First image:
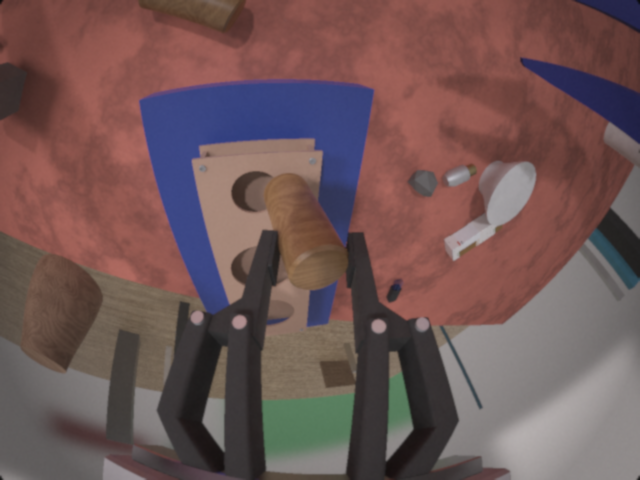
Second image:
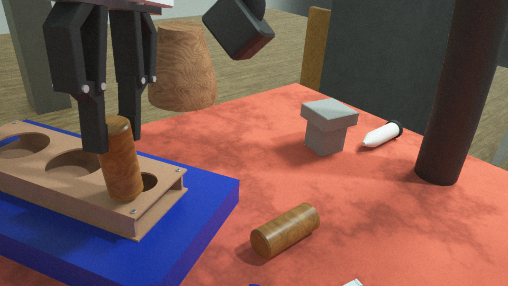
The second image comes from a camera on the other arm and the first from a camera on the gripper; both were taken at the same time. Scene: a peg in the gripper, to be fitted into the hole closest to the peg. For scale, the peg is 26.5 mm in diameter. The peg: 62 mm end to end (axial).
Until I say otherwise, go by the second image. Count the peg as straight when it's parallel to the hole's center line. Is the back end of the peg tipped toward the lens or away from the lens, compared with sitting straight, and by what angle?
Toward the lens, 4.6°
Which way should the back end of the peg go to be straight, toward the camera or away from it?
Away from the camera, by 4.6°.
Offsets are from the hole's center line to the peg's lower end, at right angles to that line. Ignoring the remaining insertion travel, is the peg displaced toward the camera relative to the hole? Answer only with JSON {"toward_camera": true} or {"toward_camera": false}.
{"toward_camera": true}
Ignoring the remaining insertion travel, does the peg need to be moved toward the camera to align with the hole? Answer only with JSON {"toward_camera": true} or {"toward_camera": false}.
{"toward_camera": false}
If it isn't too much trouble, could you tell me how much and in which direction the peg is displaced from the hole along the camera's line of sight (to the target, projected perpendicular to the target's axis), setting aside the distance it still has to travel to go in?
14.1 mm toward the camera
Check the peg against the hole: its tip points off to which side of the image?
Right
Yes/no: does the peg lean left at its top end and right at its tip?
yes
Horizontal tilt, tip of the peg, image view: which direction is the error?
Right
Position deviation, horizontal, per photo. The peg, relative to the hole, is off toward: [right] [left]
Left
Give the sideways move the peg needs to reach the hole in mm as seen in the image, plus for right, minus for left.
+10.6 mm
